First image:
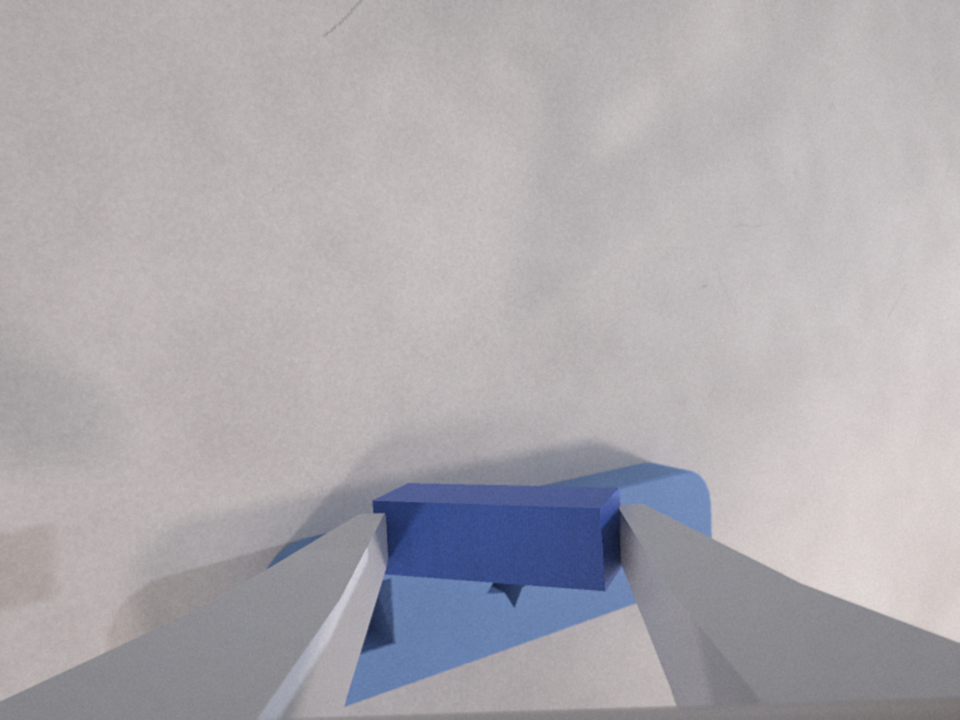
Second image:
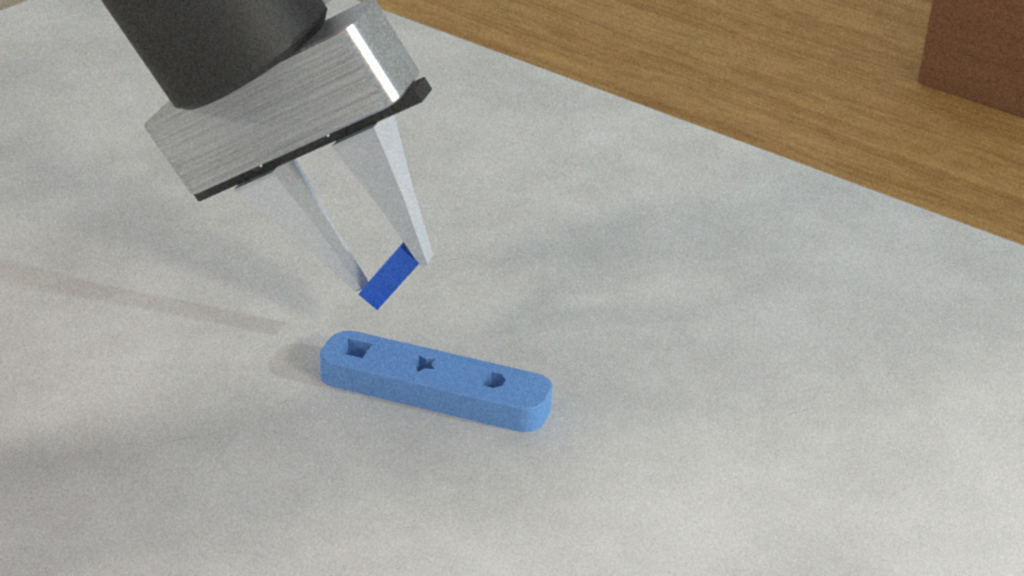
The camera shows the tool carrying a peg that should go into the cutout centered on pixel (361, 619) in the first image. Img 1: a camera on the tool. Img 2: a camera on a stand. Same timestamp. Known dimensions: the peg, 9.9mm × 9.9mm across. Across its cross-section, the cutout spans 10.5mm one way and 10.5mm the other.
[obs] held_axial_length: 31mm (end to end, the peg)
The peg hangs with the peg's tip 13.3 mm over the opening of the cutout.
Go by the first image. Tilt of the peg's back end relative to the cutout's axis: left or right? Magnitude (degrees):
right, 34 degrees
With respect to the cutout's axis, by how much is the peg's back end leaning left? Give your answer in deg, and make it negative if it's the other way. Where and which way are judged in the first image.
-34
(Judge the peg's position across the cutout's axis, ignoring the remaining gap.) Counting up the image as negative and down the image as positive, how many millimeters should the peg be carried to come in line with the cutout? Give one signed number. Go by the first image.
+18 mm
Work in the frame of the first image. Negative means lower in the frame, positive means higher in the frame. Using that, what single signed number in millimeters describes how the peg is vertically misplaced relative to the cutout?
+18 mm
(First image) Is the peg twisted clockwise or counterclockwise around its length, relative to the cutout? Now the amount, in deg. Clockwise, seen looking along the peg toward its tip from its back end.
0 degrees
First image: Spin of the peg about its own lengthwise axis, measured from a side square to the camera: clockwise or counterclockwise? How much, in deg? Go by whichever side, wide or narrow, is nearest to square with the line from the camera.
counterclockwise, 18 degrees
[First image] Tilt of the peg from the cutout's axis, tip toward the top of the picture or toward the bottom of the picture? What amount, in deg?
down, 4 degrees
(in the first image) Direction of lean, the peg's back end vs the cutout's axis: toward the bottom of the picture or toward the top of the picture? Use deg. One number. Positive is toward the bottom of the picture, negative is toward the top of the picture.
-4
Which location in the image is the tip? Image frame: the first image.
(393, 526)
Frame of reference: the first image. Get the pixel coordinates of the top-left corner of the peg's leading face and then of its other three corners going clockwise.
(372, 500), (407, 482), (413, 550), (378, 574)
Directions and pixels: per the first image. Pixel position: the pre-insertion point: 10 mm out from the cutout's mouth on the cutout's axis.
(390, 642)
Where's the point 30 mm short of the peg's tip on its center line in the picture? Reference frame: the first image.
(606, 537)
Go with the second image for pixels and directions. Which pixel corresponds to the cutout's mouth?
(355, 347)
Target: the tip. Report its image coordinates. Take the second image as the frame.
(372, 296)
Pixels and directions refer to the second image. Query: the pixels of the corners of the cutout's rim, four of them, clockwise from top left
(348, 337), (372, 343), (362, 357), (337, 352)
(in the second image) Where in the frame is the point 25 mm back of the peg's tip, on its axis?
(406, 258)
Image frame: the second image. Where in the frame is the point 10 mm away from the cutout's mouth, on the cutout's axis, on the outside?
(354, 326)
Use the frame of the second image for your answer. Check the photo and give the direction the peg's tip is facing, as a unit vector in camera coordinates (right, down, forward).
[-0.57, 0.60, 0.56]
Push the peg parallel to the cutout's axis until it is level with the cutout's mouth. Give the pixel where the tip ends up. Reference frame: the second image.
(372, 324)
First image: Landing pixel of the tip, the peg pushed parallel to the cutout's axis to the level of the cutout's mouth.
(354, 507)
